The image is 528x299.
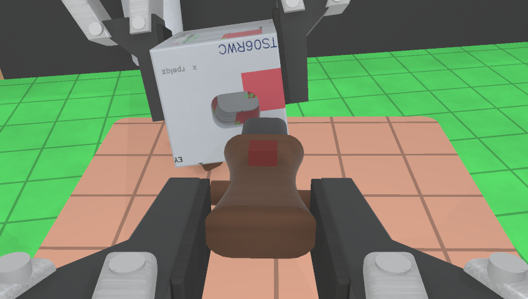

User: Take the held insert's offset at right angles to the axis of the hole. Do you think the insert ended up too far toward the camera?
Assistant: No
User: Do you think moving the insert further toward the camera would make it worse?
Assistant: No
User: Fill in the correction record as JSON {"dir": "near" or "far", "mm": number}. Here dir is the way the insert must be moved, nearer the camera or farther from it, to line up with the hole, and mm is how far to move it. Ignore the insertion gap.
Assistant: {"dir": "near", "mm": 5}
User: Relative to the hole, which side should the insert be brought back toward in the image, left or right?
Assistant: Left
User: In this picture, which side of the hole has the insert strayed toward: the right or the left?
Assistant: It has strayed toward the right.
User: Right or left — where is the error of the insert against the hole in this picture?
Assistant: Right
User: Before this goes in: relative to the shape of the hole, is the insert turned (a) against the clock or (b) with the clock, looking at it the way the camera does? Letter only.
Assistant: b
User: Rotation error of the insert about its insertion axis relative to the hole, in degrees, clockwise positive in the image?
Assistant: +8
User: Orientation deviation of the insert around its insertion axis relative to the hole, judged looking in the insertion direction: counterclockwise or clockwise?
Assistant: clockwise
